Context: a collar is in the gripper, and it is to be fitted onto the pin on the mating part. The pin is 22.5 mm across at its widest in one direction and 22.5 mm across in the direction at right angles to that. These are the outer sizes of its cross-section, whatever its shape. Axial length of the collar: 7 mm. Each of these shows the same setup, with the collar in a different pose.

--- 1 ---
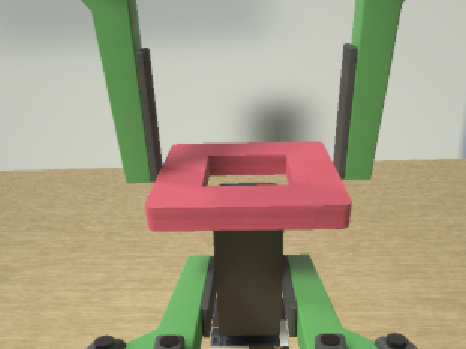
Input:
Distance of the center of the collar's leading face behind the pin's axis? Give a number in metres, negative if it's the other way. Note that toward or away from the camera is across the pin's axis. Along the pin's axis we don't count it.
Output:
0.0000
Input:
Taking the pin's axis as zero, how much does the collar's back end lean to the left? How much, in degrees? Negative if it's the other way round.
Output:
0.0
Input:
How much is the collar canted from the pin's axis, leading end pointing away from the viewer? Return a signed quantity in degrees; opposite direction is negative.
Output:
0.0
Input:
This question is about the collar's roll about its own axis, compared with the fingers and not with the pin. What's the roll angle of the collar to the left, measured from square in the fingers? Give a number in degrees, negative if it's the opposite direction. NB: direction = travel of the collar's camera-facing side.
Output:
0.0
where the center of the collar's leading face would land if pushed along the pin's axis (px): x=247, y=193
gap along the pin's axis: 0.0012 m

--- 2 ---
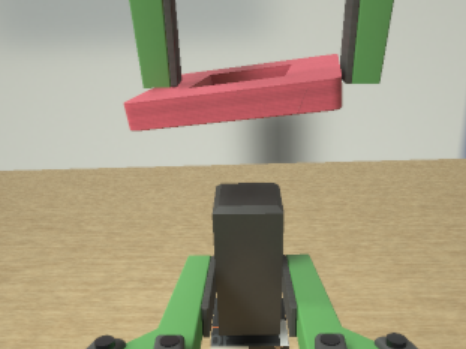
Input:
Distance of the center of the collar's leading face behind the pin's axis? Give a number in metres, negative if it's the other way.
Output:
+0.0050
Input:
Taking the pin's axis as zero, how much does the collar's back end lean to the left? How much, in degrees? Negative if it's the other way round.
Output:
+6.8
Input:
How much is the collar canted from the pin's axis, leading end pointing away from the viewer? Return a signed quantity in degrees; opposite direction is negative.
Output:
-2.8
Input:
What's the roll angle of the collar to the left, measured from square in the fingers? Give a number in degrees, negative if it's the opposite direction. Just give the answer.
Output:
+9.4
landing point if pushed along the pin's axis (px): x=247, y=187
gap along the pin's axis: 0.0289 m

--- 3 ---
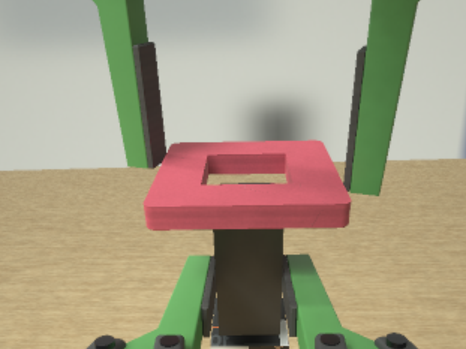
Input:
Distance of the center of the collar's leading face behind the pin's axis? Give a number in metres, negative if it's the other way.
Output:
-0.0004
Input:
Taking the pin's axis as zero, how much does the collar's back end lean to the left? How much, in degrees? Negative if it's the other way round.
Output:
0.0
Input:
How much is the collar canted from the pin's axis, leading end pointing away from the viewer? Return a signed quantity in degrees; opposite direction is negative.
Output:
0.0
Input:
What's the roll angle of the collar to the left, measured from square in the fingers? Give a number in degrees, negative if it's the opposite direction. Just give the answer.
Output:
-19.5
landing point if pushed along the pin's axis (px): x=246, y=194
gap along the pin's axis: 0.0017 m

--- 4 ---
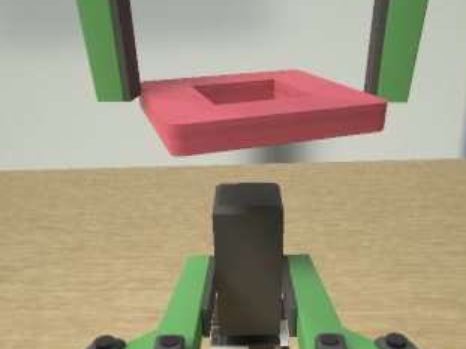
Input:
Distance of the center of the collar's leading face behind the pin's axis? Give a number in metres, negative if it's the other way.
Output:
-0.0043
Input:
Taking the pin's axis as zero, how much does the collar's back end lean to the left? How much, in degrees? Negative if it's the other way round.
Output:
0.0
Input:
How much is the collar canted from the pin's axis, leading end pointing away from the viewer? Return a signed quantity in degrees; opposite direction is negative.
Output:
0.0
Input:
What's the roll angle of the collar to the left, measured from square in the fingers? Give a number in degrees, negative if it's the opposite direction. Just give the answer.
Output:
-24.6
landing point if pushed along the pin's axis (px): x=249, y=199
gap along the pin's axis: 0.0263 m

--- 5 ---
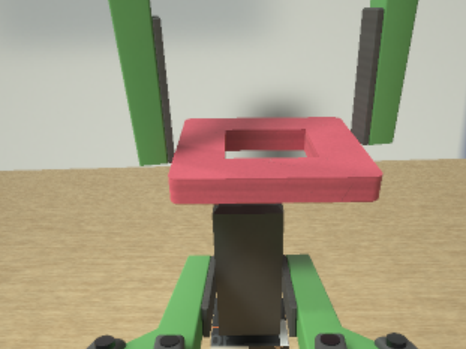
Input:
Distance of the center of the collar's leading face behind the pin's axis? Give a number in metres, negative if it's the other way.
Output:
0.0000
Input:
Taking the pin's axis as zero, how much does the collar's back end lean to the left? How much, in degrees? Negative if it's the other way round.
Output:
-0.9
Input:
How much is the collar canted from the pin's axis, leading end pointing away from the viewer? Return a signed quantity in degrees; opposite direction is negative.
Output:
+1.2
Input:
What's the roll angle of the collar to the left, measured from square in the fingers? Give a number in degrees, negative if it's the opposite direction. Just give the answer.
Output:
+10.1
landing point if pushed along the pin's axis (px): x=267, y=193
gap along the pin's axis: 0.0099 m

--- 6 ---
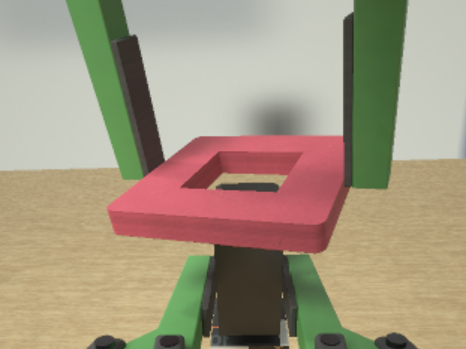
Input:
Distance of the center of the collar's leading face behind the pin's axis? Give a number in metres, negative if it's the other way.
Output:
-0.0180
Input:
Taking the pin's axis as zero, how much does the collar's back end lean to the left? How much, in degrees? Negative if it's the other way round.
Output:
+6.0
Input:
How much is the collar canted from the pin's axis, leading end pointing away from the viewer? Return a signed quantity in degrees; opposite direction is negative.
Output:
+1.2
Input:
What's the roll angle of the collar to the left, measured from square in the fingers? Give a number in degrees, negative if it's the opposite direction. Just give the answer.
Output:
0.0
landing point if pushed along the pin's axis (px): x=247, y=218
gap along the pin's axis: 0.0080 m

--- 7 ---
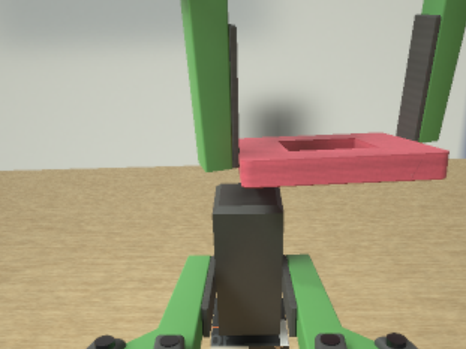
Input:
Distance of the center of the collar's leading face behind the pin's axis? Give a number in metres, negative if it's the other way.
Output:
+0.0058
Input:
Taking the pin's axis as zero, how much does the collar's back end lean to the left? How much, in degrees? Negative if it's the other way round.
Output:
+2.1
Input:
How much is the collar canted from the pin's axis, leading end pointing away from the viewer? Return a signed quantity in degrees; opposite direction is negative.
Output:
-10.6
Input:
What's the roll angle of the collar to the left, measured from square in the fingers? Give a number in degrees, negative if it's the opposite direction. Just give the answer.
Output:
+16.0
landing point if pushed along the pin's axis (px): x=322, y=188
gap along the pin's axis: 0.0076 m
